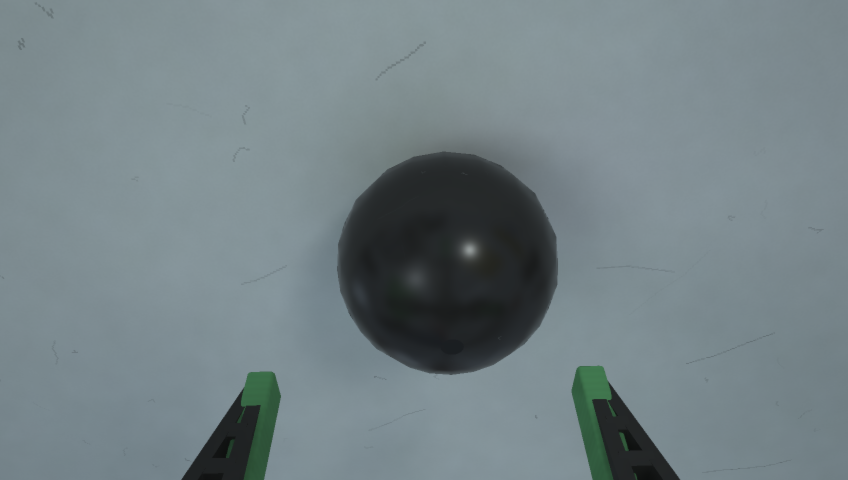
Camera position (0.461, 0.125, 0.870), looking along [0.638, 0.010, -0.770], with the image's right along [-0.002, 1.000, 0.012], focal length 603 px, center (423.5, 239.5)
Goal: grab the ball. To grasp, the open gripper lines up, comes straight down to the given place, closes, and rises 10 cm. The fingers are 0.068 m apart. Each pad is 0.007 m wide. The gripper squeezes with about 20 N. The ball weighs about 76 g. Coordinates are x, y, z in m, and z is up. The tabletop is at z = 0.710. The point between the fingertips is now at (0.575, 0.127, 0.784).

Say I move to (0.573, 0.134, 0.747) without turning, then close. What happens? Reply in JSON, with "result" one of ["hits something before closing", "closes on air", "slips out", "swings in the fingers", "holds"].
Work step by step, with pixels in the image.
Open fingertips: (324, 269) and (571, 265)
Their height above the table: 0.037 m
Way in: clear.
The fingers overlap it by 0.025 m from their tips.
Width at the pads: 0.060 m
Once gripped, the pads press on it about 10° from head-on.
Weight: about 76 g
Center of mass: (447, 262), 0.004 m horizontally from the middle of where it's gripped
The pads can hold that.
Answer: {"result": "holds"}
